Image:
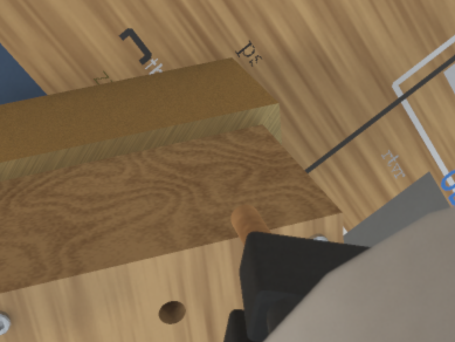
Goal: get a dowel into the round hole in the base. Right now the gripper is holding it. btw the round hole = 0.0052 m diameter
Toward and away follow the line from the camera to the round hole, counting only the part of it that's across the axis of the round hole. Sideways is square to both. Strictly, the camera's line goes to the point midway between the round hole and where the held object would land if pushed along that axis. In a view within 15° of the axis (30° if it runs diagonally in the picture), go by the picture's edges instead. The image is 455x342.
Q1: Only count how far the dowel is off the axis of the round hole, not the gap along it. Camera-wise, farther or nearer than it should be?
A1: Nearer
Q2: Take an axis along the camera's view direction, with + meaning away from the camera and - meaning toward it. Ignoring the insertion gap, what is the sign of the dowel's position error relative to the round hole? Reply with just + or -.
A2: -
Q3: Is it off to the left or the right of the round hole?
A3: right
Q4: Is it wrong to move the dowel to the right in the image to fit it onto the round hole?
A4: Yes
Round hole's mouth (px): [172, 312]
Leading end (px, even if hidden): [243, 215]
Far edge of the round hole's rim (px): [177, 322]
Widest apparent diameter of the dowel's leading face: 20 px
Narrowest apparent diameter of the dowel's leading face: 17 px
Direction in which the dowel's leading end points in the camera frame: [-0.19, -0.47, 0.86]
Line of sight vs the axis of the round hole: 36.1°
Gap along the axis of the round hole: 11.9 mm
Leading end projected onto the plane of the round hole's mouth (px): [223, 185]
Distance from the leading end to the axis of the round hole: 27.0 mm
